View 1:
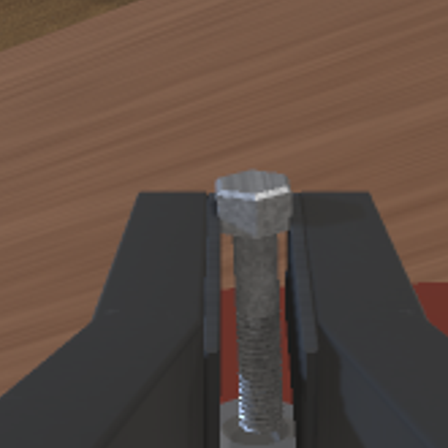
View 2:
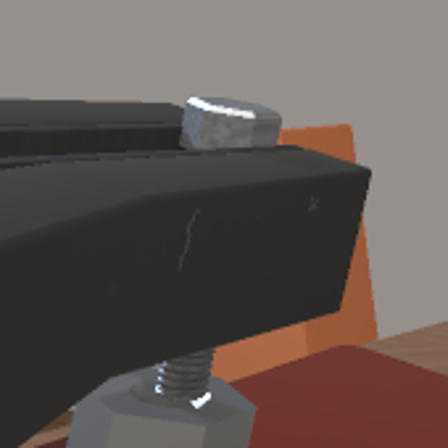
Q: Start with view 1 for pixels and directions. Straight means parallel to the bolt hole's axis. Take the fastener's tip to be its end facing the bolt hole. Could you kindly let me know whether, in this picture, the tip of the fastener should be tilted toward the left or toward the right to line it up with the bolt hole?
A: The tip should be tilted toward the left.
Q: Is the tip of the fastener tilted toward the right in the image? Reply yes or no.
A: yes
